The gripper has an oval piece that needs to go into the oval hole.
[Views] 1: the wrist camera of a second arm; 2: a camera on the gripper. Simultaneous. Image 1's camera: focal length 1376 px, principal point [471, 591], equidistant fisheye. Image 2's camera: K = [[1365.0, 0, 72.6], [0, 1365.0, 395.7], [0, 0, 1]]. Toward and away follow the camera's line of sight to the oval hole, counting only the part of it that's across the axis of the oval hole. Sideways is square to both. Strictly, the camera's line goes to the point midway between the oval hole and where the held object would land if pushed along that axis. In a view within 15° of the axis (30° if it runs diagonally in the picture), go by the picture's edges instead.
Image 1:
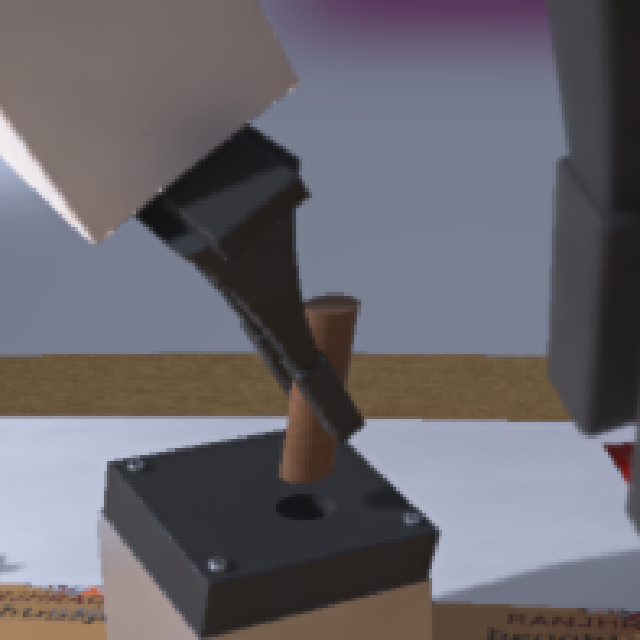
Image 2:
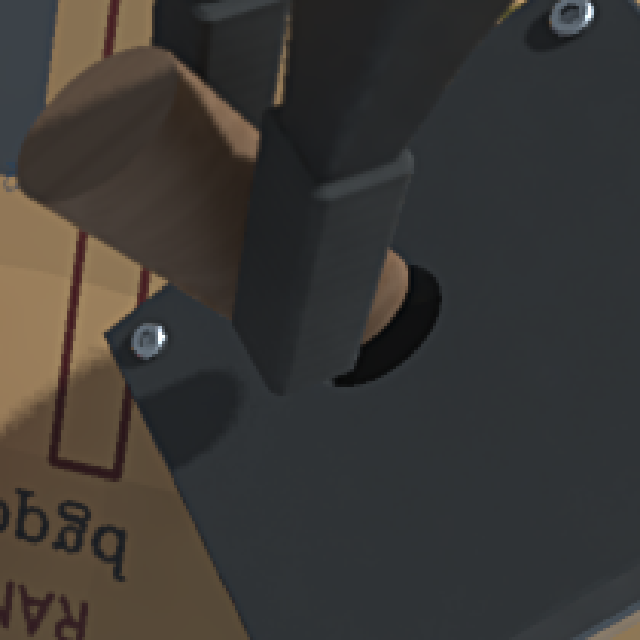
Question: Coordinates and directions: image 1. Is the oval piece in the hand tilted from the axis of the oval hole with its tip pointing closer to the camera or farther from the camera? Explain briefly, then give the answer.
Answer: If it were straight, the oval piece would be seen about 58° from end-on
It's seen about 57° from end-on
Its tail end leans 58 - 57 = 1° closer to the camera, so its tip points farther from the camera
So: farther

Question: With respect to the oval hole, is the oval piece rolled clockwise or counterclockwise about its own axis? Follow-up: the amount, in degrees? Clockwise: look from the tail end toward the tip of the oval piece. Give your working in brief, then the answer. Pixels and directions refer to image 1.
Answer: Across its tip, its midline runs from [282, 477] to [330, 465]
Matched to the oval hole, that would run from [282, 477] to [331, 465]
So it's rolled about 1° counterclockwise
So: 1° counterclockwise

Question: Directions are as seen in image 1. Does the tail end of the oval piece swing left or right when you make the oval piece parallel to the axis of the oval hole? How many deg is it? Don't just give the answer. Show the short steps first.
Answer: Tip at [306, 471]
30 mm back along its center line: [322, 366]
If it were straight, that would be at [327, 366]
The difference has a component of 4.8 px left
At about 4.2 px/mm, that's 4.8 / 4.2 = 1.1 mm
Its tail end leans asin(1.1 / 30) = 2° that way, so its tip points right
So: 2° right
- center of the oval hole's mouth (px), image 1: [306, 506]
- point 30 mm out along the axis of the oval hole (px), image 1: [326, 404]
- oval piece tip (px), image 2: [343, 306]
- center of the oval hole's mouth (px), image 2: [370, 326]
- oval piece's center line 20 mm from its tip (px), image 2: [256, 243]
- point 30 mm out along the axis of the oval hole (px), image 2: [233, 244]
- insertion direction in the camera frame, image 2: [0.58, 0.20, 0.79]
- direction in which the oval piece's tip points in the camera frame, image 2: [0.54, 0.22, 0.81]
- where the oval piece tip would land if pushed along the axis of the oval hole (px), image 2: [383, 330]
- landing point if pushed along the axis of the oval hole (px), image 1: [300, 504]

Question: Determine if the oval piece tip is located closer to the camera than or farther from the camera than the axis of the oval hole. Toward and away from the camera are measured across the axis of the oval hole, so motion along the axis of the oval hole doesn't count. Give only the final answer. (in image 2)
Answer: closer

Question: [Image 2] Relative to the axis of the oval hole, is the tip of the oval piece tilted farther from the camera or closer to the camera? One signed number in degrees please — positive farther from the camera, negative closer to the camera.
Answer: +1
